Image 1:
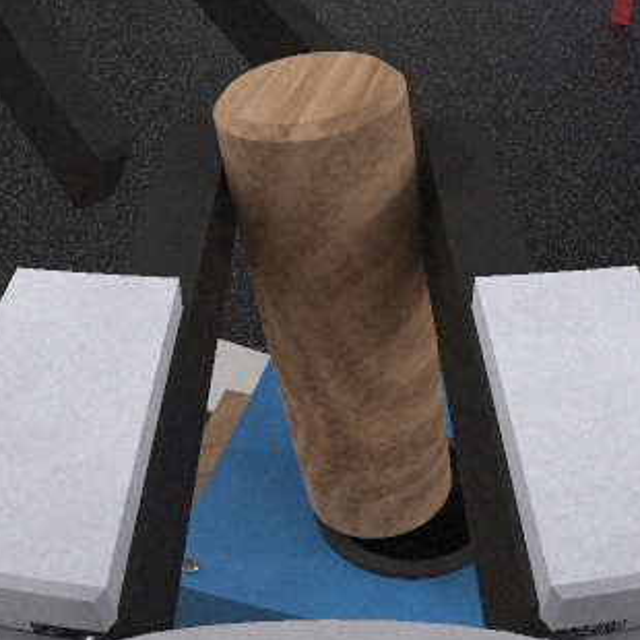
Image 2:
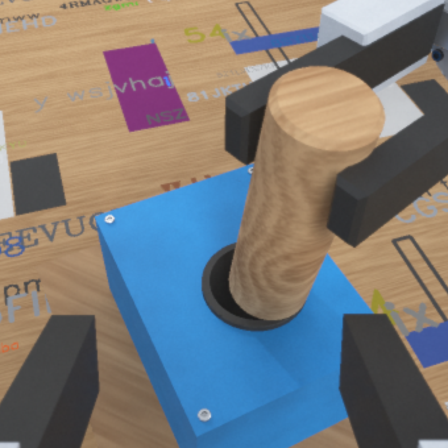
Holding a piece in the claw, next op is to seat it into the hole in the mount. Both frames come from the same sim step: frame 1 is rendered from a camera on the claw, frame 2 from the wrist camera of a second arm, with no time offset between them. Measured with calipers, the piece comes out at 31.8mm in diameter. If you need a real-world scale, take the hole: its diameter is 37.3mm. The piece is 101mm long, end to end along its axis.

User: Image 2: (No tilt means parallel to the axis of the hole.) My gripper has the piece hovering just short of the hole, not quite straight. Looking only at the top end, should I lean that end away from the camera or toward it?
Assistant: Away from the camera.

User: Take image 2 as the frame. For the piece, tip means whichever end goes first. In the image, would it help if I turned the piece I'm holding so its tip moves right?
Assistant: Yes

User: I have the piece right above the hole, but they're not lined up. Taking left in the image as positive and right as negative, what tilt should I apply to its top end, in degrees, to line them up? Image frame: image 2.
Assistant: 6°

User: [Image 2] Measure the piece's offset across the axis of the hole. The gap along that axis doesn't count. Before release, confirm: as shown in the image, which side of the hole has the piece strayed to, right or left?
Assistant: Right

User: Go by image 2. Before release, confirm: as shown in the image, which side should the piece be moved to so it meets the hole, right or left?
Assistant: Left

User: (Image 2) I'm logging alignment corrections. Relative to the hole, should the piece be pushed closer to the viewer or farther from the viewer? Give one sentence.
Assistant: It should be pushed farther from the viewer.
